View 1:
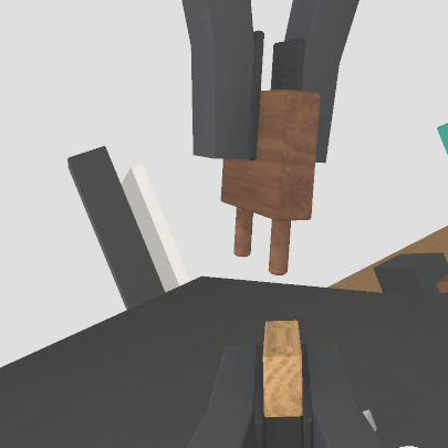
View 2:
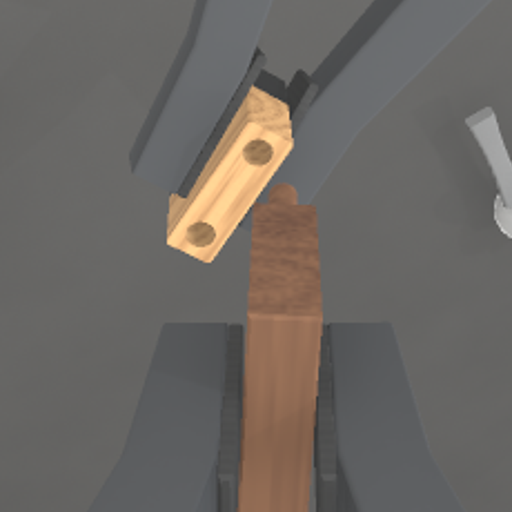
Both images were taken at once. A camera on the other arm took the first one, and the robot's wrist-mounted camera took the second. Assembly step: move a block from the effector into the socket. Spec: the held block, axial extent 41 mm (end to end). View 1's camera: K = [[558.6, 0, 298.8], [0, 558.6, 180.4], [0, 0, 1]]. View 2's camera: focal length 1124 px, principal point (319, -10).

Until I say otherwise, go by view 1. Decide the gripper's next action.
Swing the block's tail end 4.9° left and 2.2° away from the camera, pivoting on its leading end. Roll it 29.2° clockwise, as seen from its tail end. Shift the block 5 mm right and 6 mm away from the camera. Then push it straight in.
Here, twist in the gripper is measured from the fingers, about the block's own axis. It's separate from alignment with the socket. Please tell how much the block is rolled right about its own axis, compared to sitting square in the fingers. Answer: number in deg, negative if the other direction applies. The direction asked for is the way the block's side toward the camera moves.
-2.6
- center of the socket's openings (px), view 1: (282, 337)
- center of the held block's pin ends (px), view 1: (258, 264)
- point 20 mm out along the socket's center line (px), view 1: (280, 258)
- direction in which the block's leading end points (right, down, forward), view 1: [-0.07, 0.99, 0.08]
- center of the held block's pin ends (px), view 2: (279, 248)
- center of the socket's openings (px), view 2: (228, 194)
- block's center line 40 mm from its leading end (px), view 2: (278, 420)
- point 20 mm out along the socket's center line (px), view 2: (229, 264)
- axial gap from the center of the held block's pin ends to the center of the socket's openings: 20 mm
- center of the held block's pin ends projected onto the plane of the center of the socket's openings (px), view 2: (273, 180)
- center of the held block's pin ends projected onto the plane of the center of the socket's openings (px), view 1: (260, 345)
